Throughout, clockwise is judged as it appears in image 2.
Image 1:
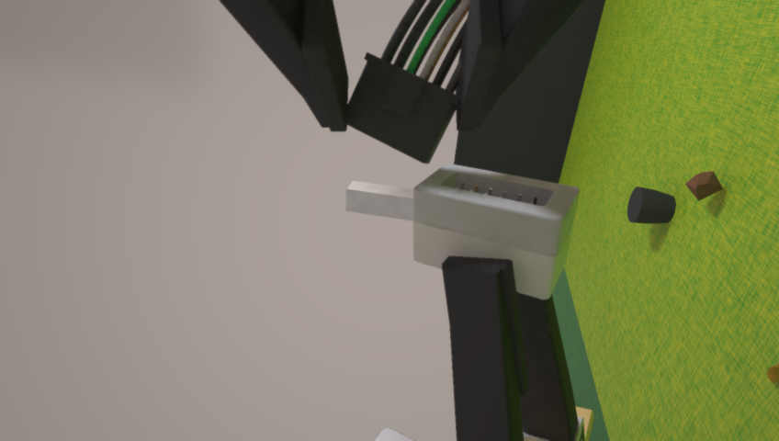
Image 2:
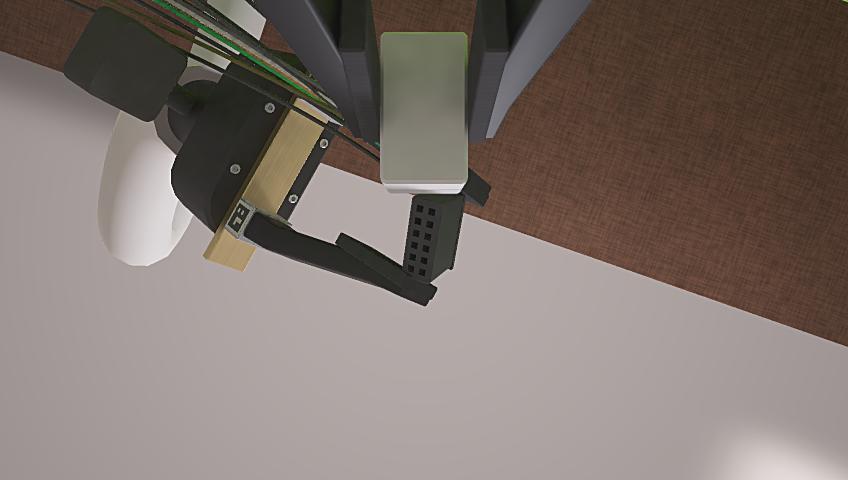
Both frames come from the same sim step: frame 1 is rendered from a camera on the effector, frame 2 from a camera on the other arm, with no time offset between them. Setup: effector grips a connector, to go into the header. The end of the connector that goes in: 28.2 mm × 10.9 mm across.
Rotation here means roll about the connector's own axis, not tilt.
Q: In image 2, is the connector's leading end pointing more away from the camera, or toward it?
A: toward

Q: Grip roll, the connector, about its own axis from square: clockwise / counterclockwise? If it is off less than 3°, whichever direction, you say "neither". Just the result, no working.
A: counterclockwise

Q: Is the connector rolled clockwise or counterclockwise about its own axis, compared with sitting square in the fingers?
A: counterclockwise
